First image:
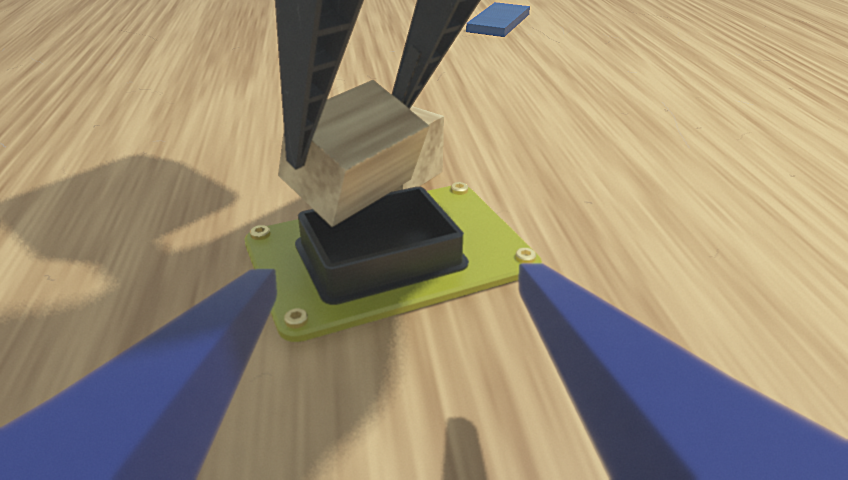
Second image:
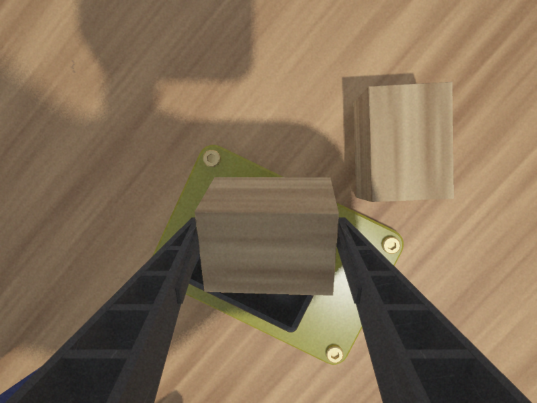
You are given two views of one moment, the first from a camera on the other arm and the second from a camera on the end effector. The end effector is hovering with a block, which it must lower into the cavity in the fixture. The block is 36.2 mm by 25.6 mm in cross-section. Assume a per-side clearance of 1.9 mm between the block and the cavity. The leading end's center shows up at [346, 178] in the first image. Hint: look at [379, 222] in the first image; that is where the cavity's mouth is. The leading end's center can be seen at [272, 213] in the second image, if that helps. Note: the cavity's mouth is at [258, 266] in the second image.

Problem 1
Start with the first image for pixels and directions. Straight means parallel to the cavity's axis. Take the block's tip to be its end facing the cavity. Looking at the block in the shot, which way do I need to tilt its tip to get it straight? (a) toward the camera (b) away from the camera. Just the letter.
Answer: a
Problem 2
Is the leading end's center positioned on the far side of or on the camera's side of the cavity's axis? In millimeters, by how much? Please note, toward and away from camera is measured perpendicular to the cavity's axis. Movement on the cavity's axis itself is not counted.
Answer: 17.6 mm to the far side
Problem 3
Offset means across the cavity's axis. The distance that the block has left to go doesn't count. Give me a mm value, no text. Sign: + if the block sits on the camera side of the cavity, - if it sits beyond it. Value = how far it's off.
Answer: -17.6
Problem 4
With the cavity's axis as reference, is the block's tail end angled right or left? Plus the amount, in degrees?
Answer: 12.9° right
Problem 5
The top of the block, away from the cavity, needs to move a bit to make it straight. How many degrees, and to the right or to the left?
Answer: 12.9° to the left
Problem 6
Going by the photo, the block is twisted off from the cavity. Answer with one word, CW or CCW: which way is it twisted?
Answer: CCW
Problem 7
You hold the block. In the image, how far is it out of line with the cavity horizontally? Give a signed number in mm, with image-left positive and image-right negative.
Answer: +9.5 mm
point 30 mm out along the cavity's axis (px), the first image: [375, 134]
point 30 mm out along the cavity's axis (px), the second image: [250, 294]
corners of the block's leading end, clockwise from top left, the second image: [214, 176], [330, 177], [326, 247], [221, 245]
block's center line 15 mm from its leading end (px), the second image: [269, 237]
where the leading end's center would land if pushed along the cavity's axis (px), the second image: [273, 211]
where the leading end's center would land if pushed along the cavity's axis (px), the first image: [347, 195]
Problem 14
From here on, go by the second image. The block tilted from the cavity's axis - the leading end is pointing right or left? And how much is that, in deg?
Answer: 1.9° right
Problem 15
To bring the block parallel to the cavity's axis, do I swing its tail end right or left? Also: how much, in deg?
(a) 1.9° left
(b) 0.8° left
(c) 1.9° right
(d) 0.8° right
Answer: c
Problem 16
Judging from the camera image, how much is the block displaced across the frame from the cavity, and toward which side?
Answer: 5.2 mm toward the right
